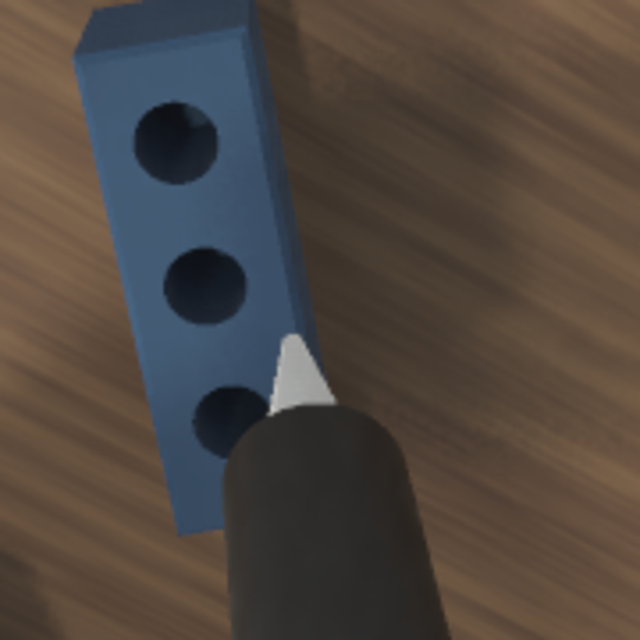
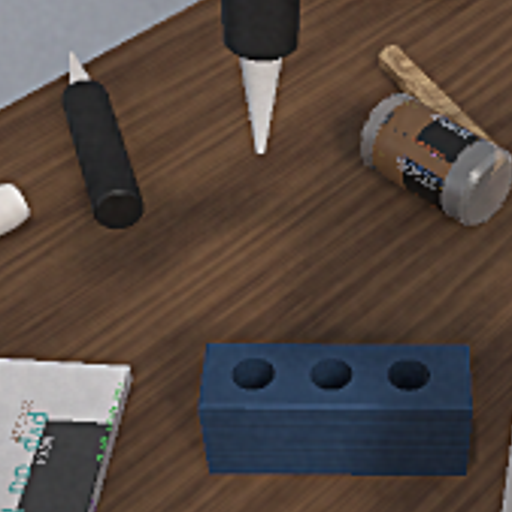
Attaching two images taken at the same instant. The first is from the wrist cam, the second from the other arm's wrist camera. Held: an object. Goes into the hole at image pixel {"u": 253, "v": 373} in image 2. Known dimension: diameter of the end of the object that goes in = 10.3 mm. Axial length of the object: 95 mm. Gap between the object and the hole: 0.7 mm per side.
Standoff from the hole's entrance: 63.9 mm
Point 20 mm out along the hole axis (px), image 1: [167, 188]
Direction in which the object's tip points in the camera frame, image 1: [-0.07, -0.39, 0.92]
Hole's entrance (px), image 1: [175, 143]
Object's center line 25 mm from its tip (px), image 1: [311, 461]
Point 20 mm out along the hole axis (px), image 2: [247, 322]
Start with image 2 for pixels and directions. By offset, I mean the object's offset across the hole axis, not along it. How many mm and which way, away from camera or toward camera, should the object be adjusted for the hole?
14.1 mm toward the camera.
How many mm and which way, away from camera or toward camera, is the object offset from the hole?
14.1 mm away from the camera.
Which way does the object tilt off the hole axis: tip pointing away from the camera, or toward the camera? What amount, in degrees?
3 degrees toward
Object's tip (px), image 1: [292, 342]
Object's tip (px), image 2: [260, 150]
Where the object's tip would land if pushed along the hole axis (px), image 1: [291, 163]
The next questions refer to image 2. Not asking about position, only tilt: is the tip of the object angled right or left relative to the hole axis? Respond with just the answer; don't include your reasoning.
Left
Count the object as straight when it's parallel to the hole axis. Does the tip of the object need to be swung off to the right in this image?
Yes.
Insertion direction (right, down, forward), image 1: [0.00, -0.33, 0.94]
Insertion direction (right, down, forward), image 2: [-0.04, 0.63, 0.77]
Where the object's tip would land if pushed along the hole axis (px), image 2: [276, 334]
